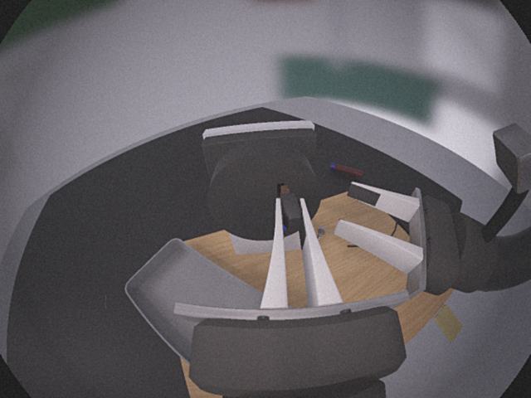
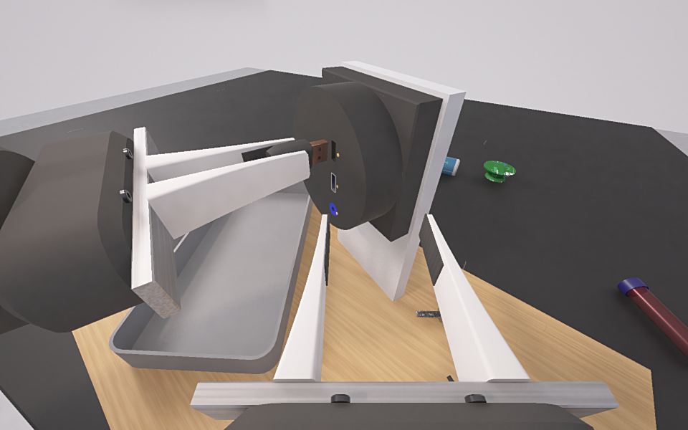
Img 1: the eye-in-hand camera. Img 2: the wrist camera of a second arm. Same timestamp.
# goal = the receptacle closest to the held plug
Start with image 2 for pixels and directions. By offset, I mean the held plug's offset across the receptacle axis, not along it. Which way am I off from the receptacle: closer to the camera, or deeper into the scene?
Closer to the camera.
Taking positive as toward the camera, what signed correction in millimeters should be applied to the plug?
-2.7 mm
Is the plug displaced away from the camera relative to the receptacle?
No
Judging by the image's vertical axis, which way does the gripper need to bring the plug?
Down
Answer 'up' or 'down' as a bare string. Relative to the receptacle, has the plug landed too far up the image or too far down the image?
up
